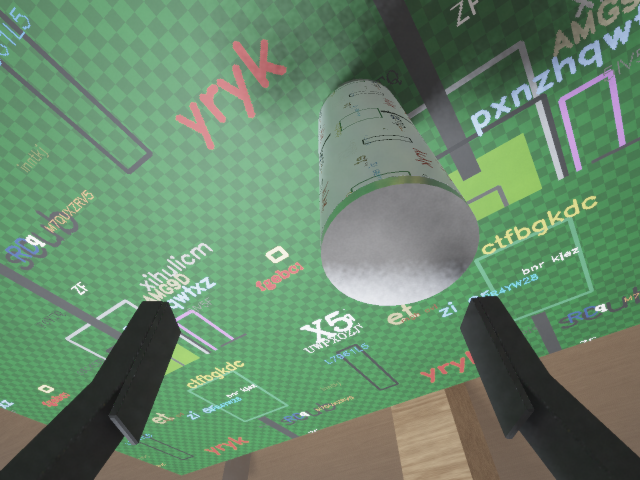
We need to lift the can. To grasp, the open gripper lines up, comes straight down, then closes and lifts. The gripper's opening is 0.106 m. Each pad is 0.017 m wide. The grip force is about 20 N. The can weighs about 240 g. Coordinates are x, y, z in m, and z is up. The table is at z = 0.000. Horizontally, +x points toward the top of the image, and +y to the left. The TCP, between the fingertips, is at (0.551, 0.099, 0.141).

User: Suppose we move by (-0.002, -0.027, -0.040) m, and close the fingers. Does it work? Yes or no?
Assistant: No

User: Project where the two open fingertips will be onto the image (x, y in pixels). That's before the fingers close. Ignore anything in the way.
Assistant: (262, 252) and (490, 249)

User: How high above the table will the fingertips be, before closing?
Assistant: 0.101 m

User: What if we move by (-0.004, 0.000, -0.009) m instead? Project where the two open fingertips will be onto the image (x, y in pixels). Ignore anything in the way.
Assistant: (185, 305) and (454, 301)

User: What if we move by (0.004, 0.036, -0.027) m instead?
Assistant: (108, 260) and (360, 257)

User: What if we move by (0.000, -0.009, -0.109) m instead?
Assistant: (247, 178) and (417, 176)

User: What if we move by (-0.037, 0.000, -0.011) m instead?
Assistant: (204, 350) and (435, 347)
